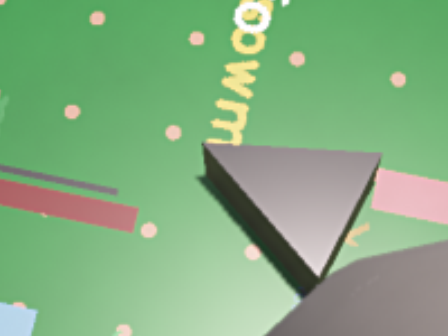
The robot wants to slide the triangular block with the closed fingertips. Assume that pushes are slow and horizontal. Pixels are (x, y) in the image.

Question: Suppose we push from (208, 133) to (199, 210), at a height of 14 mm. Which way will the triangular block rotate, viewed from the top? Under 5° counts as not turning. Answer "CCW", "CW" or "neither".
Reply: CCW
